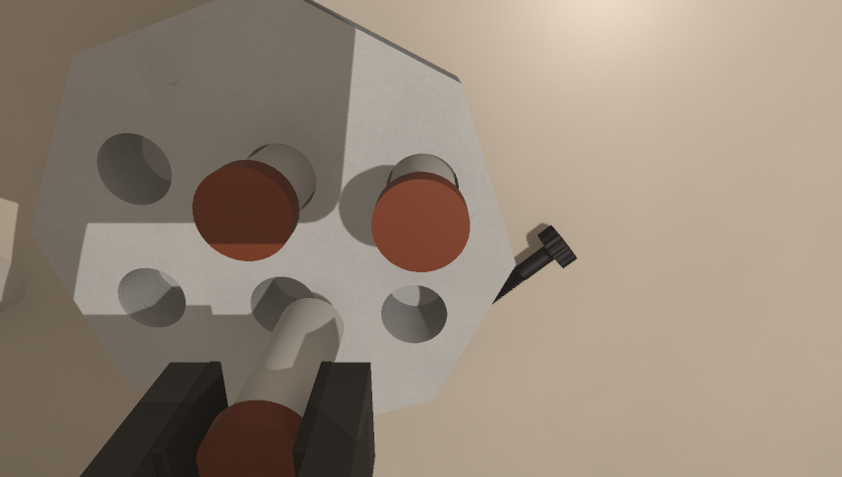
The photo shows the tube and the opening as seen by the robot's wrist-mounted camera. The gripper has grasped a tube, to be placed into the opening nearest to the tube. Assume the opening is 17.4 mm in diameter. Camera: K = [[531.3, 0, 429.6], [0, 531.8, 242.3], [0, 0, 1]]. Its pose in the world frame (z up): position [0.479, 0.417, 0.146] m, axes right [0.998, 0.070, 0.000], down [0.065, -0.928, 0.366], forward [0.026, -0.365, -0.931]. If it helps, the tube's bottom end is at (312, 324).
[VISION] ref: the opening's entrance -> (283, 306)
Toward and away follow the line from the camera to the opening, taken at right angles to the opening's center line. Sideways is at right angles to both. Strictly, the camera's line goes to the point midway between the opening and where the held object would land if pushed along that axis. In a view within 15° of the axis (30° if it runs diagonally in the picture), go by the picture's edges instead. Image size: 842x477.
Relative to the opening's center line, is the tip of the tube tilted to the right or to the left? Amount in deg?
0°

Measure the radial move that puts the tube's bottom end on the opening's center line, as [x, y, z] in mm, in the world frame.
[-8.8, 1.1, 0.0]

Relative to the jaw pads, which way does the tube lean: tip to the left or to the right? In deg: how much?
0°

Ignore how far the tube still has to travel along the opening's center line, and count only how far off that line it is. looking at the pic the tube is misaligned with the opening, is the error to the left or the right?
to the right

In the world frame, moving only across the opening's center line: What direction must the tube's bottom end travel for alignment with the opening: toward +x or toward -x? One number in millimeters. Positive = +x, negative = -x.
-8.8

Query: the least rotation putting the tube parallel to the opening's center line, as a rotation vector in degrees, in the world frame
[0, 0, 0]

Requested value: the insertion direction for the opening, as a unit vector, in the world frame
[0.00, 0.00, -1.00]

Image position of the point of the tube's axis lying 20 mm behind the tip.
(293, 371)

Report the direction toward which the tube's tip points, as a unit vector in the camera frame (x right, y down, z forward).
[0.01, -0.37, 0.93]

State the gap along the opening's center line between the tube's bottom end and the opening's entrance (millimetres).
6.1 mm

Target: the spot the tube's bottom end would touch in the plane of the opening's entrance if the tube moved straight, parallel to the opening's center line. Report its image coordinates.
(317, 312)

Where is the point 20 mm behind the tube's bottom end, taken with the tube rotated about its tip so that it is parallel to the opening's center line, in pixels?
(293, 371)
